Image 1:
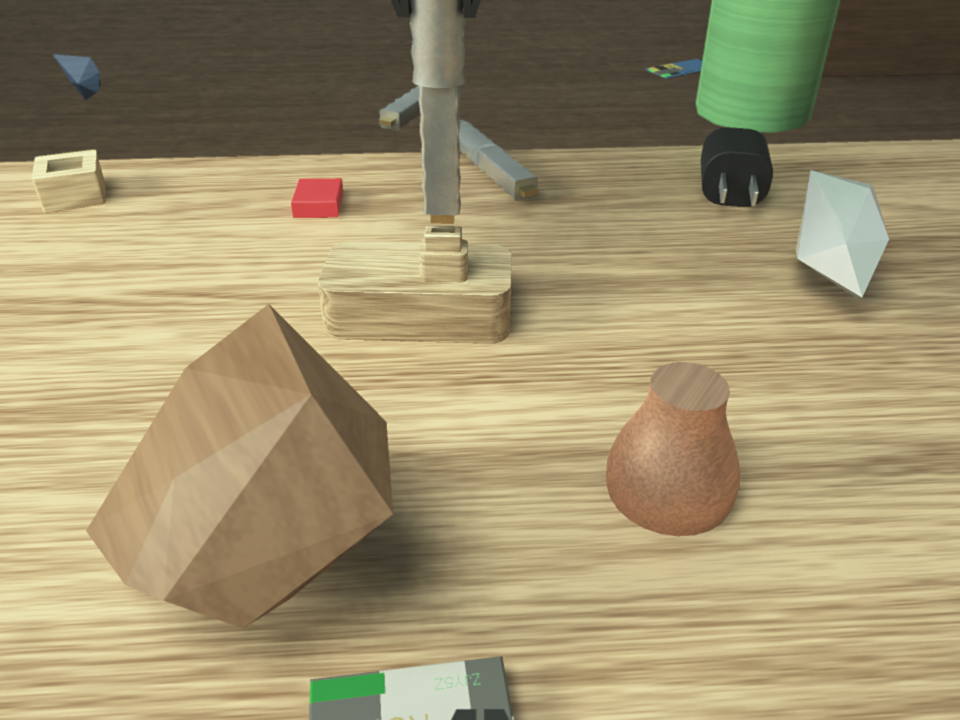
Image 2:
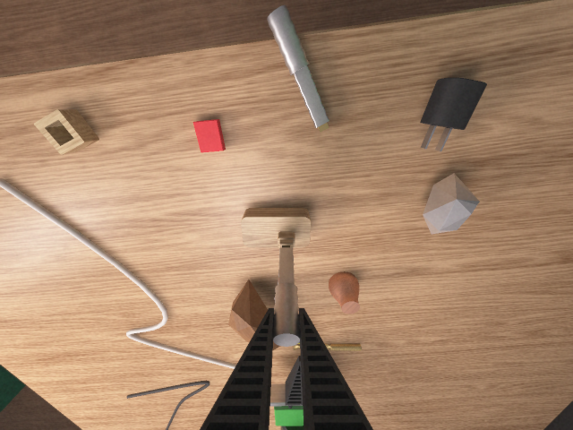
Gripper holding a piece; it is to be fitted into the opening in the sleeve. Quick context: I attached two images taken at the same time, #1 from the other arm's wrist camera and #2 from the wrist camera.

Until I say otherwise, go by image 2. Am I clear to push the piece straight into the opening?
Yes. It's lined up and straight, so push it straight in.
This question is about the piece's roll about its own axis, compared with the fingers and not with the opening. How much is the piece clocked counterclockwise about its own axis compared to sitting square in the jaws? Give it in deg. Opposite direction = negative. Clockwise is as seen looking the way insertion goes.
0
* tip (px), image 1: [442, 221]
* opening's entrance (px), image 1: [443, 230]
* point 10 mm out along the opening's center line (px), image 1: [442, 202]
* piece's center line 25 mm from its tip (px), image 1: [440, 148]
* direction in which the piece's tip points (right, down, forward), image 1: [-0.01, 0.80, 0.60]
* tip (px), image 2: [286, 248]
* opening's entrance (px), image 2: [286, 246]
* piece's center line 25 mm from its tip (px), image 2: [286, 268]
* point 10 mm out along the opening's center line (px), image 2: [286, 253]
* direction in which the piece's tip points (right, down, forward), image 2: [0.00, -0.46, 0.89]
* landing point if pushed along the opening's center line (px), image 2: [286, 246]
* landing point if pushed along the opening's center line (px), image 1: [442, 230]
